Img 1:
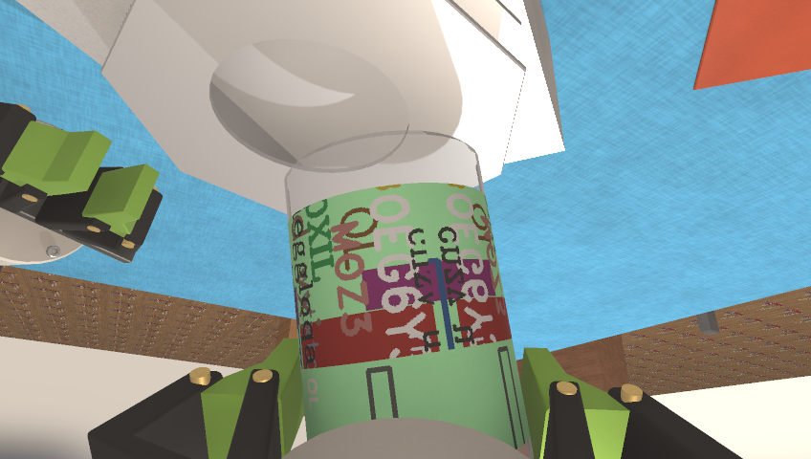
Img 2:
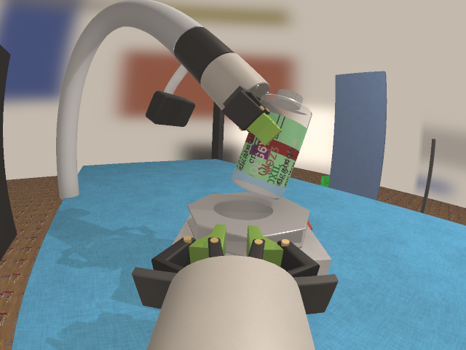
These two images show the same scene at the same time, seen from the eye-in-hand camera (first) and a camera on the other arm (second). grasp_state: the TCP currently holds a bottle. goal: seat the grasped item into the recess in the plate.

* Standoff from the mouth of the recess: 16 mm

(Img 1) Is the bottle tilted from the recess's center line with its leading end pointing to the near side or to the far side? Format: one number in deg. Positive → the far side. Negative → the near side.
-13
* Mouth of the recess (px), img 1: (311, 117)
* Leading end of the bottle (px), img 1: (381, 169)
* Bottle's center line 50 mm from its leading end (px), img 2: (272, 145)

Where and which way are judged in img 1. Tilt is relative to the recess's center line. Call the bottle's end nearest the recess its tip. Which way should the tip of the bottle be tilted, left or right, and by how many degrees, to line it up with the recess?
Right, 13 degrees
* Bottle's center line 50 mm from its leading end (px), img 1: (404, 337)
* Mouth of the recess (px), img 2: (243, 208)
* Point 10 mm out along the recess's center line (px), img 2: (243, 199)
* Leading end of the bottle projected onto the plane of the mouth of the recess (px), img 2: (255, 203)

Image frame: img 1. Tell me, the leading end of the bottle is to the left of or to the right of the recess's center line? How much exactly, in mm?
Right, 23 mm

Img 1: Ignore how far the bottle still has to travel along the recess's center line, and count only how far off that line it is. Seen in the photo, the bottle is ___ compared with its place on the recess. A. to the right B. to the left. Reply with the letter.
A
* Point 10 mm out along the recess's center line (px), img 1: (307, 143)
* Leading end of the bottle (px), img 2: (256, 189)
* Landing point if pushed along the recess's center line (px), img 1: (385, 128)

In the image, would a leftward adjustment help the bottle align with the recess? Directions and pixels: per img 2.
Yes

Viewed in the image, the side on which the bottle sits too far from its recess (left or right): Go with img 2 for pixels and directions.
Right

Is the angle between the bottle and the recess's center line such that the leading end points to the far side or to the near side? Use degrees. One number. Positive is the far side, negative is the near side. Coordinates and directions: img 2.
-5

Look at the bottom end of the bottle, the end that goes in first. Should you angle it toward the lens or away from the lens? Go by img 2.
away
